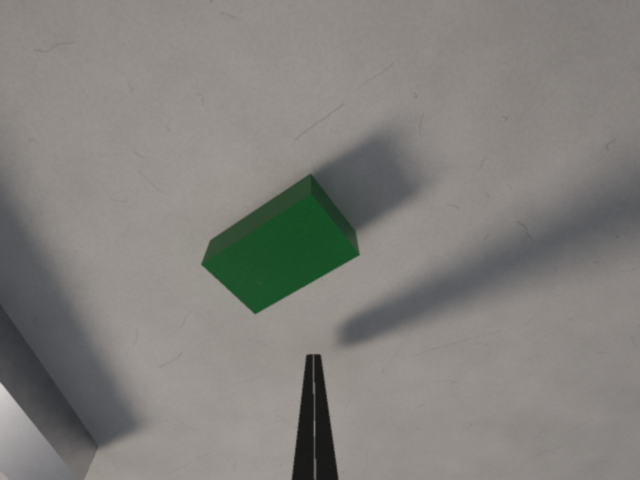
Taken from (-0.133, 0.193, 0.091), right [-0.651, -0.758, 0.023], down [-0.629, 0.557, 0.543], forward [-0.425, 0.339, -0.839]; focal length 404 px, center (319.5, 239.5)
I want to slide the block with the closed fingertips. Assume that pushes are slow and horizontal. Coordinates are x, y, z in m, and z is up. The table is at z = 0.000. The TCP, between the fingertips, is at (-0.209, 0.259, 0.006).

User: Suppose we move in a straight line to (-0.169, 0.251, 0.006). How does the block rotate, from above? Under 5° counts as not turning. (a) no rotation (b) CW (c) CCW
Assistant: b
